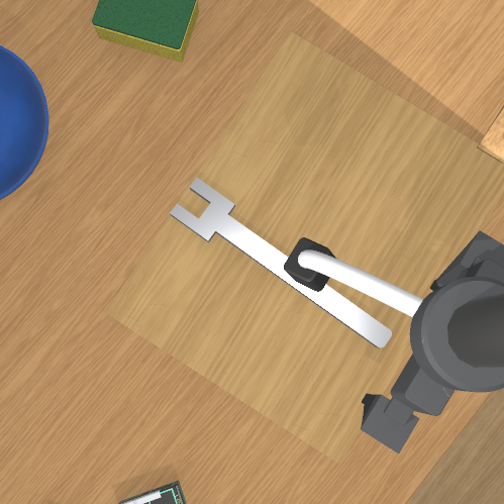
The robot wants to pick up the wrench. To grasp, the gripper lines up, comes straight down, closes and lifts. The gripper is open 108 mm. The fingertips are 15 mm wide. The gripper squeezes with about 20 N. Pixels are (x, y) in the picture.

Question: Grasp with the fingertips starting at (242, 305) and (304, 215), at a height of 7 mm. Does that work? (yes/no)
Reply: yes
